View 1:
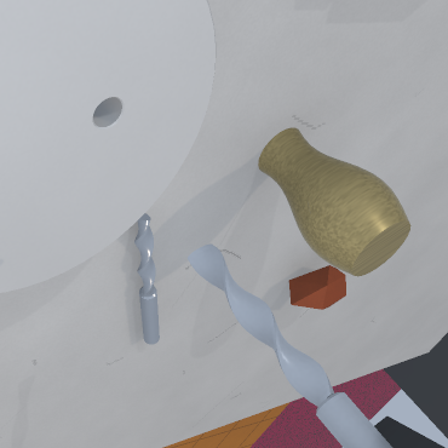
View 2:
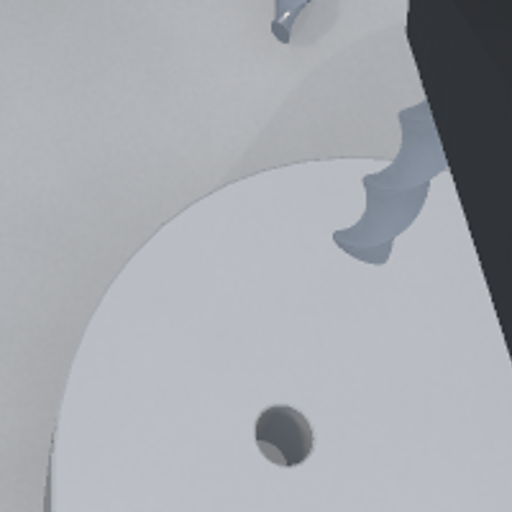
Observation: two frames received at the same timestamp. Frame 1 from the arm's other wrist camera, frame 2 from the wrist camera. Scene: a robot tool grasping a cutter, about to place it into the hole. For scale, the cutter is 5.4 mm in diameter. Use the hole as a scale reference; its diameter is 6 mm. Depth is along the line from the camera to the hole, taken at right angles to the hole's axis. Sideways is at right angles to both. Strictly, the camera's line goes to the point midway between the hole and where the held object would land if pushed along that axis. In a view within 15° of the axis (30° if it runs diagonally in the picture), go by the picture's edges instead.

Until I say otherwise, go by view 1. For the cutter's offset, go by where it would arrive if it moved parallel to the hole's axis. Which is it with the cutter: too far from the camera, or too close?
Too far from the camera, 10.0 mm.

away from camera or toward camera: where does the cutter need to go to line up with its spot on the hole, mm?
toward camera, 10.0 mm
